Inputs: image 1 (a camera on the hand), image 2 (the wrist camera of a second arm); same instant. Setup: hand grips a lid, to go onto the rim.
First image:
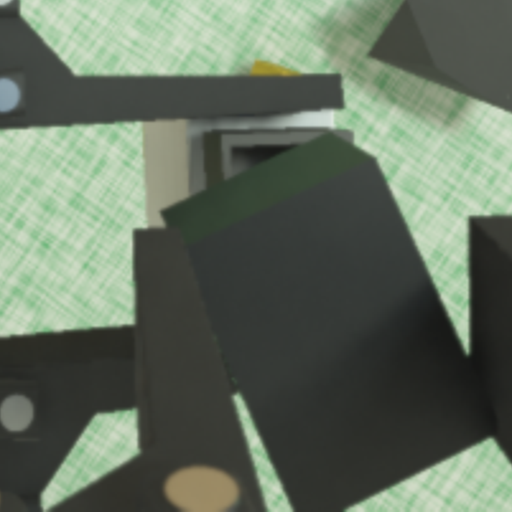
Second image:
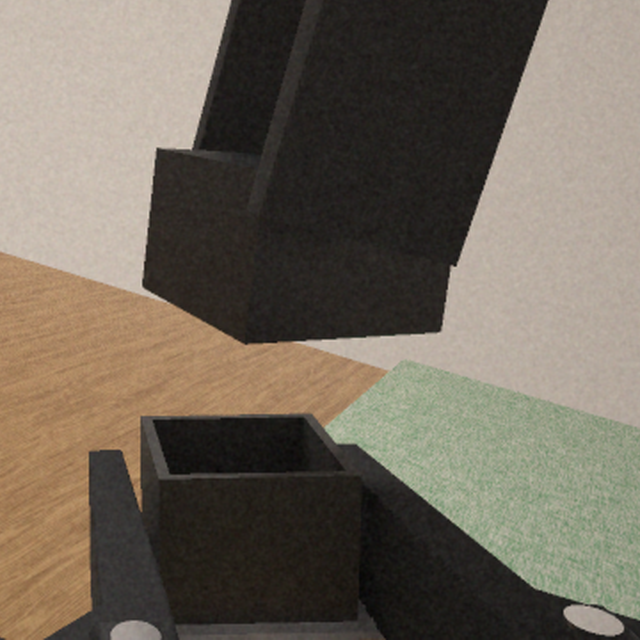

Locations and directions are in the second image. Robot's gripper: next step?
Tilt the lid's back end 5.7° left, pivoting on its leading end. Twist it 22.3° clockwise, as seen from its back end. Shift the lid 0.5 cm left and 0.3 cm to the far side. Then push it straight on.
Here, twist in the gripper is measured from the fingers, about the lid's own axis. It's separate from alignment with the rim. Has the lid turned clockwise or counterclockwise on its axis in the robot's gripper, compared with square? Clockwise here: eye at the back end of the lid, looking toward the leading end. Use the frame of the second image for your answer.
counterclockwise
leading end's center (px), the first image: [297, 287]
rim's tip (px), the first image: [294, 228]
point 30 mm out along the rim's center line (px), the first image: [351, 260]
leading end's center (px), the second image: [284, 310]
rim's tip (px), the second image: [241, 443]
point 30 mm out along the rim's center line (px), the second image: [244, 234]
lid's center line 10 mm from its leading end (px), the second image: [293, 236]
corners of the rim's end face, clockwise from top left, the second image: [140, 416], [311, 413], [362, 475], [158, 479]
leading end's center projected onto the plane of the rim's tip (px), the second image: [281, 458]
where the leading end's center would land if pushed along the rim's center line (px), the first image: [264, 262]
